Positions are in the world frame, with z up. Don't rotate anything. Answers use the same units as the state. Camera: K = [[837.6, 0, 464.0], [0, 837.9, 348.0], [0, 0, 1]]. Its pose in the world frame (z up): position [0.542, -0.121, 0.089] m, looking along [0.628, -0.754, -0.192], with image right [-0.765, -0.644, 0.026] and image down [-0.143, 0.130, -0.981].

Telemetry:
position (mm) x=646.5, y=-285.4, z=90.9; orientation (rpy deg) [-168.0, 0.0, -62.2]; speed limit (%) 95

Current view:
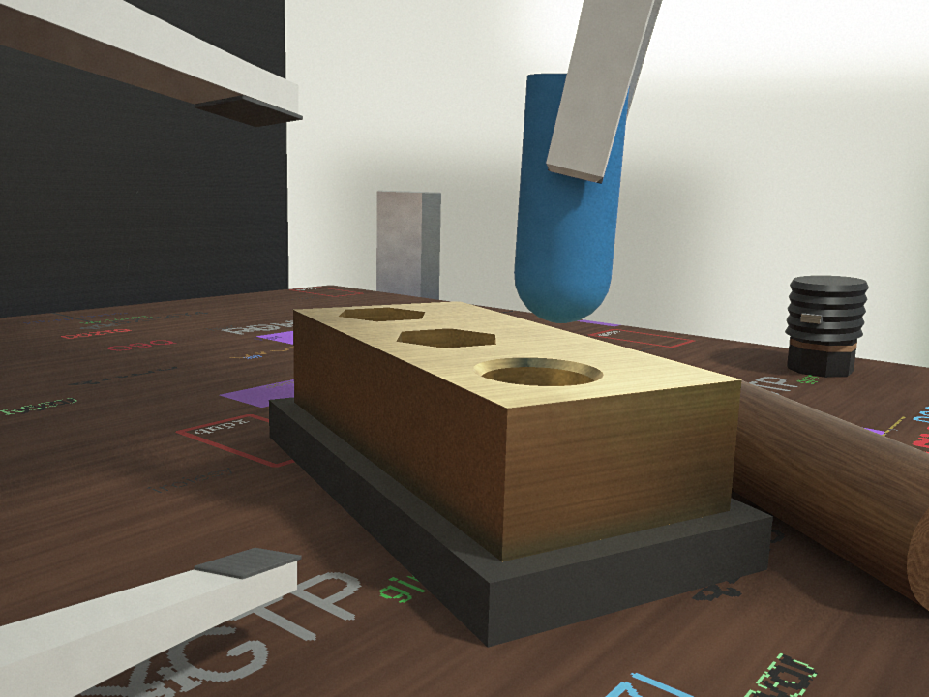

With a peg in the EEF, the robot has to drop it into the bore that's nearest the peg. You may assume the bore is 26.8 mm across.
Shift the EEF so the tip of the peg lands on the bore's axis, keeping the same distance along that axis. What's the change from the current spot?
x=2.3, y=4.5, z=0.0

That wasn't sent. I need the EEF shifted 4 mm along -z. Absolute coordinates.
x=646.5, y=-285.4, z=86.9

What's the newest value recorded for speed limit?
95%
